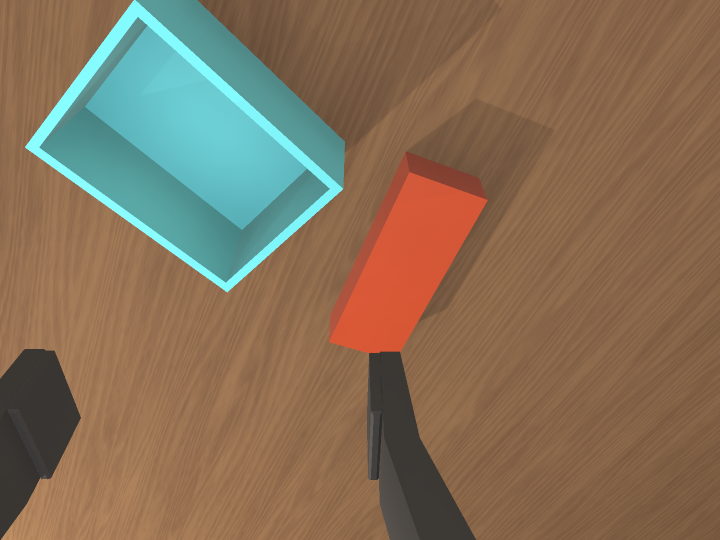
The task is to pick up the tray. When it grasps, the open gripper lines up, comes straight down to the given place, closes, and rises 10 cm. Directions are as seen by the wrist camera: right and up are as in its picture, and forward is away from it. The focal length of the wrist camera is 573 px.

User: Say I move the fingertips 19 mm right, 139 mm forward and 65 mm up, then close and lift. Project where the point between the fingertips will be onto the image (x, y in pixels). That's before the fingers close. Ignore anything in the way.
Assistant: [337, 179]

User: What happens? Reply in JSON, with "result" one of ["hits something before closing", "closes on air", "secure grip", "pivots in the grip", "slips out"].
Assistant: {"result": "secure grip"}
